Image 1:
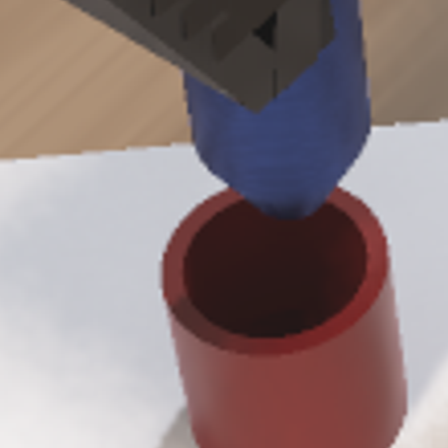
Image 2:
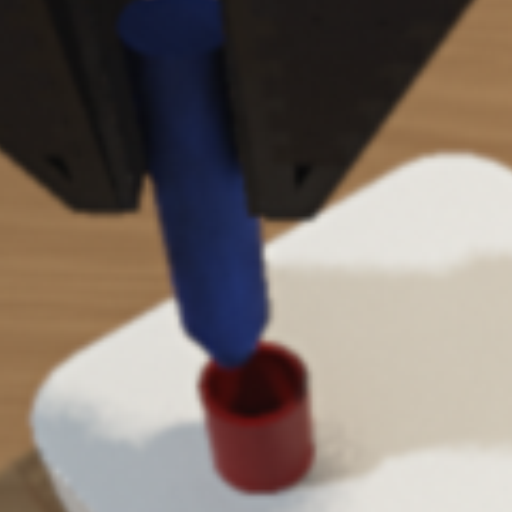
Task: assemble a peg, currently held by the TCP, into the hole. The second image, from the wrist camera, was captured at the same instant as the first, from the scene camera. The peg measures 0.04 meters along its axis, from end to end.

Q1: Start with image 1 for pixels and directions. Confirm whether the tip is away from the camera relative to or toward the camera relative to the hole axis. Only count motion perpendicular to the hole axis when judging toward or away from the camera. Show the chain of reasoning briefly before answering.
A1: Image 1: tip at [290, 190], hole at [275, 263]
Image 2: tip at [231, 354], hole at [253, 382]
Let g be the gap along the axis, d the offset away from image 1's camera, and s the offset to the right in image 1
s ≈ 1.5 mm
In image 1 it looks 4.0 mm out along the axis: 0.62 g + 0.78 d = 4.0
In image 2 it looks 3.4 mm out along the axis: 0.65 g - 0.45 d + 0.61 s = 3.4
Solving: g = 4.8 mm, d = 1.3 mm
So: away
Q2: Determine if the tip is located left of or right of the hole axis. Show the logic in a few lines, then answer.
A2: Tip at [290, 190], hole at [275, 263]
Gap along the axis ≈ 4.7 mm
Pushed straight in, it lands at [298, 241]
Its miss has a component of 26.9 px right
Scale that way ≈ 17.46 px/mm
Offset = 26.9 / 17.46 = 1.5 mm
So: right
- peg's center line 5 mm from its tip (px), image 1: [283, 135]
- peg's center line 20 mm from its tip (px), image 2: [208, 212]
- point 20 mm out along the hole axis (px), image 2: [234, 252]
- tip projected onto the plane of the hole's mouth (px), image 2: [236, 381]
